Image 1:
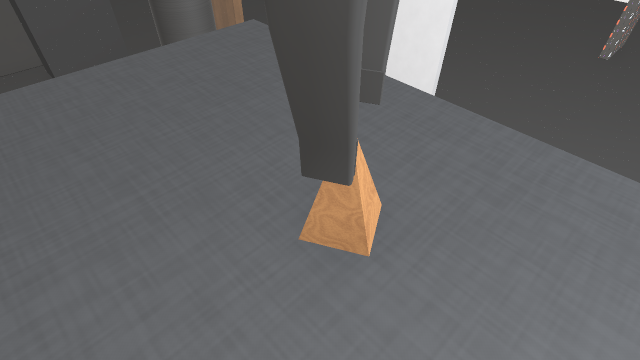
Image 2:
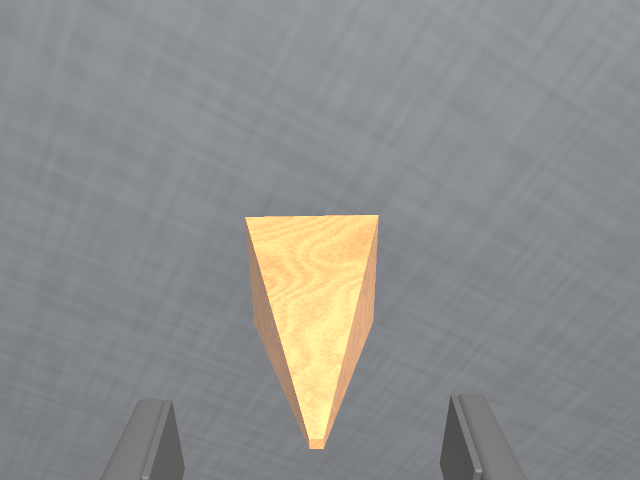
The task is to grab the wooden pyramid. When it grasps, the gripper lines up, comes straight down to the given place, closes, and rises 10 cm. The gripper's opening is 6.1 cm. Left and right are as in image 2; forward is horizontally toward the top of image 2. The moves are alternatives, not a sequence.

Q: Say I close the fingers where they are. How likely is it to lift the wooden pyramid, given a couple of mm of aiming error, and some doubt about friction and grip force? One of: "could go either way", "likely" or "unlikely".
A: likely

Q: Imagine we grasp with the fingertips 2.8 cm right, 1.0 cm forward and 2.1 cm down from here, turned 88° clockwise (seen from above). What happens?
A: The fingers miss it, and close on air.

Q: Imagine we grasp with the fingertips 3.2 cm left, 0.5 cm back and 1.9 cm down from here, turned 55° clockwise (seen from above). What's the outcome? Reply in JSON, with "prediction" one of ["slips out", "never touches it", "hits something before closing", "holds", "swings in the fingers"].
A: {"prediction": "never touches it"}

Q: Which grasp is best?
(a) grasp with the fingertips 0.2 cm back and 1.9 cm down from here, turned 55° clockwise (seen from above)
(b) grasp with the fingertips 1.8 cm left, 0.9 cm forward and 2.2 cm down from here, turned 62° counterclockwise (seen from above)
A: (a)

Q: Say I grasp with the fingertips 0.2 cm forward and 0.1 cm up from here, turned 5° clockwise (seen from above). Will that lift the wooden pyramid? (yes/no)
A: yes

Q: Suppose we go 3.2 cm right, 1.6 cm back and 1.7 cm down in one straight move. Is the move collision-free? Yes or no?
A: No

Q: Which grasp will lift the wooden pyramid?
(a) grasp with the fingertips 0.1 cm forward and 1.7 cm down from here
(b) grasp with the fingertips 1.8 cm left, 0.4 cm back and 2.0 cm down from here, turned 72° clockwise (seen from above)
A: (a)
